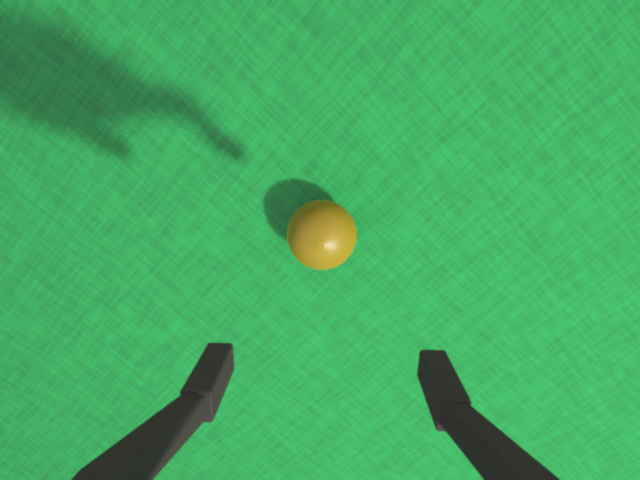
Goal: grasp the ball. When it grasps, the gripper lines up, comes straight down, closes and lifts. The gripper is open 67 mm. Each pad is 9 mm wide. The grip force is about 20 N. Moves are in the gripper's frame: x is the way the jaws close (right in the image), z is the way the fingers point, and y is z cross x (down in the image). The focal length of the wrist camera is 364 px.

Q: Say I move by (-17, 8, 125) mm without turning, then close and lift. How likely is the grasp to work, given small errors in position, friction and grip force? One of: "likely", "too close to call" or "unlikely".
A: unlikely

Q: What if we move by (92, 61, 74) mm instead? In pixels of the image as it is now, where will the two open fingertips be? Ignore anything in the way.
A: (421, 376) and (533, 380)

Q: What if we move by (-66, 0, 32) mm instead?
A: (106, 310) and (253, 315)

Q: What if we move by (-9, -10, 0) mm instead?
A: (207, 332) and (394, 338)
